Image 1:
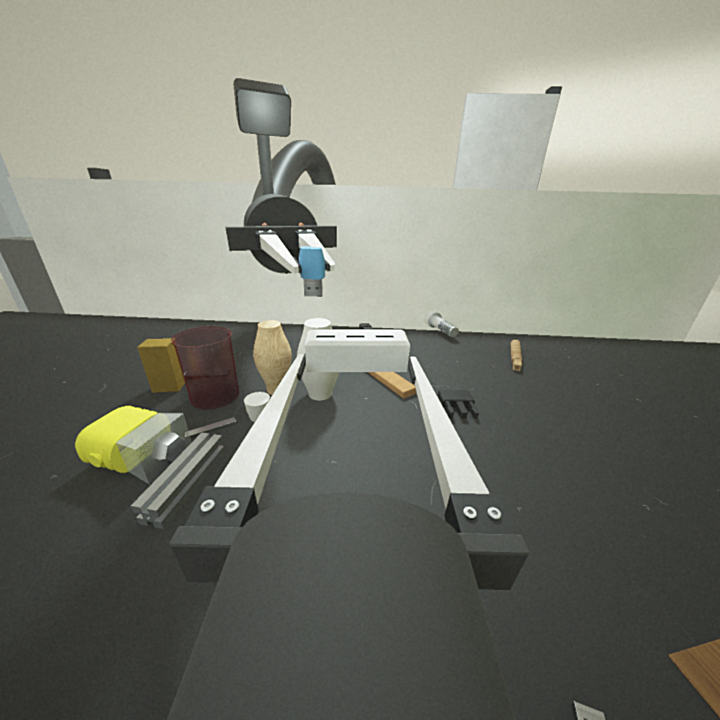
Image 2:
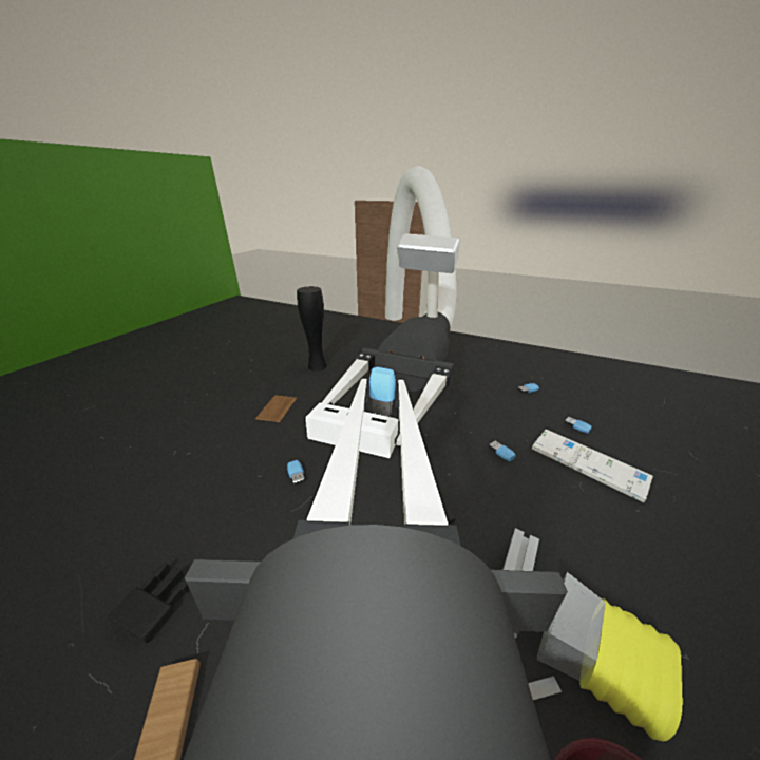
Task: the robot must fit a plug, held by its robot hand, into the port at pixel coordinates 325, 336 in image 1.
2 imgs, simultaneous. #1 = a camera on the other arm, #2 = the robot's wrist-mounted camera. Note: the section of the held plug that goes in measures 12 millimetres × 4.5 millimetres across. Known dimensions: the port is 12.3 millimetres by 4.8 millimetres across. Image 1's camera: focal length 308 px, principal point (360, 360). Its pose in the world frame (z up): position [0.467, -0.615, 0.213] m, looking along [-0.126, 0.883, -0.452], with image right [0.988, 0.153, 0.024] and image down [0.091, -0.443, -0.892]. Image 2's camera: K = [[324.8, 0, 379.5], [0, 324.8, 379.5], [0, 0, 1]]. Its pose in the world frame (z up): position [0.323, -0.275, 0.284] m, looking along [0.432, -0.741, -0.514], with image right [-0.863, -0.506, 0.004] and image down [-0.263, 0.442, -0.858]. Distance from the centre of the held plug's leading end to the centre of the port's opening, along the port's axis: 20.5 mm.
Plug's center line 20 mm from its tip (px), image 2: (382, 385)
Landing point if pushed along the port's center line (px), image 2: (381, 438)
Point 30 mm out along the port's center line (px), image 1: (324, 290)
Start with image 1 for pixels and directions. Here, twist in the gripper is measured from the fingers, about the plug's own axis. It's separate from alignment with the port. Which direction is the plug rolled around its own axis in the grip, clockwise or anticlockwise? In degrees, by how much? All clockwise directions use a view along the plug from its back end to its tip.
19 degrees clockwise
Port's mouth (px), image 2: (378, 420)
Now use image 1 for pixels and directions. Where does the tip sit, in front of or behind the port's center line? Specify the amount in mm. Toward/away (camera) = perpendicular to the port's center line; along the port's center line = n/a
20.0 mm behind
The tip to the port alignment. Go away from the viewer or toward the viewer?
Toward
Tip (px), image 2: (381, 413)
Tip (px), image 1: (313, 295)
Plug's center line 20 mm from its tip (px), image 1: (312, 264)
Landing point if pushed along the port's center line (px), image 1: (315, 324)
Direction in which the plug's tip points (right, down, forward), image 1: [-0.03, 0.87, 0.49]
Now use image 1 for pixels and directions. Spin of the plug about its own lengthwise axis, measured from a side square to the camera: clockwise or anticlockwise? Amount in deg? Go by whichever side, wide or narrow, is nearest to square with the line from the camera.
7 degrees clockwise
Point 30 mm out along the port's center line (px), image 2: (379, 384)
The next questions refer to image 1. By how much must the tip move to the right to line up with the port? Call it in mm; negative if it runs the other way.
6.7
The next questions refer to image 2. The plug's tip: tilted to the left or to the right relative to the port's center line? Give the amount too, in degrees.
0 degrees
